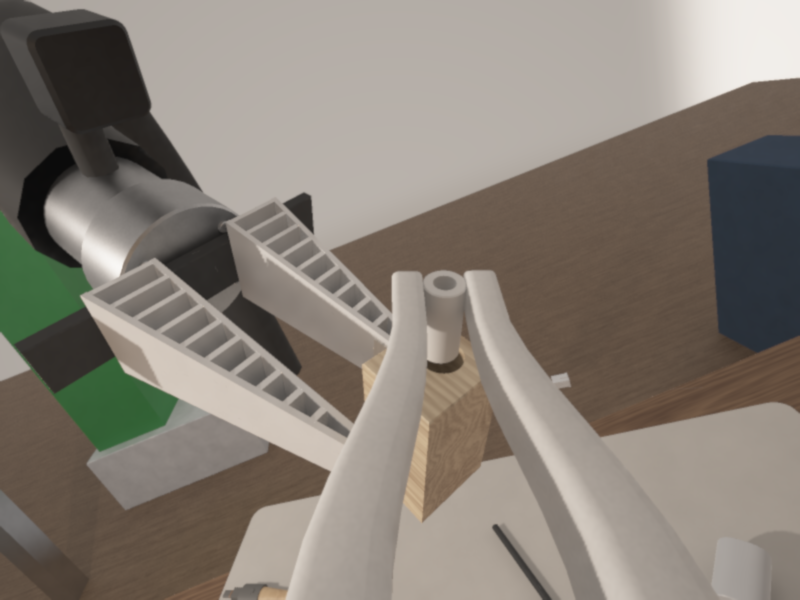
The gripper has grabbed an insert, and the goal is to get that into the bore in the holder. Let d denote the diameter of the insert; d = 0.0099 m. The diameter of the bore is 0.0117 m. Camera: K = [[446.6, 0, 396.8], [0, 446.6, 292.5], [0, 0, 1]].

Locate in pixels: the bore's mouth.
(442, 356)

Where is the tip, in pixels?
(439, 348)

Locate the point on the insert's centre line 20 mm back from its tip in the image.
(444, 287)

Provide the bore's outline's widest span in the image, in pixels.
45 px

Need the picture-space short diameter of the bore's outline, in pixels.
33 px

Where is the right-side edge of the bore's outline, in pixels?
(464, 358)

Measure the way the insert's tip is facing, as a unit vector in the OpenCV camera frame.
[0.00, 0.77, 0.63]

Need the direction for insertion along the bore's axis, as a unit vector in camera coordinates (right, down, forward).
[0.00, 0.77, 0.63]

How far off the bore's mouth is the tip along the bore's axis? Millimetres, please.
2.8 mm

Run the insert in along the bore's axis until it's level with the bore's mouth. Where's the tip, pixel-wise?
(438, 356)

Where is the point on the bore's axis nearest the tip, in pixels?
(442, 348)

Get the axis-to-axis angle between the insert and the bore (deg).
0°
